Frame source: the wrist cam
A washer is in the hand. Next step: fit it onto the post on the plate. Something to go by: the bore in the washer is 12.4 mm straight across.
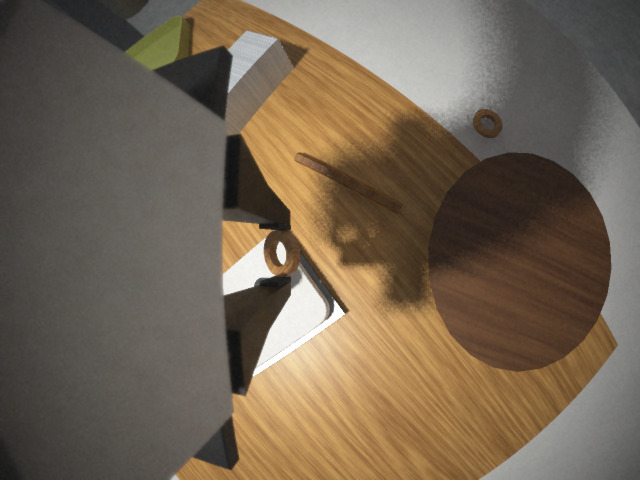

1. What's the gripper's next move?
Swing the washer's rear end 12 degrees toward the top of the picture and 28 degrees nearer to the camera, pivoting on its leading end. Shift the washer 19 mm toward the bottom of the picture and 18 mm further from the camera. Then push it straight on.
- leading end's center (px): x=284, y=252
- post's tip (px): x=263, y=287
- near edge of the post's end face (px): x=272, y=288
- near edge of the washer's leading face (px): x=300, y=255
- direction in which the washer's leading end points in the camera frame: [0.67, -0.07, 0.73]
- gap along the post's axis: 16 mm
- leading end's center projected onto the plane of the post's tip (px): x=295, y=255
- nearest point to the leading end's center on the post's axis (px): x=249, y=288
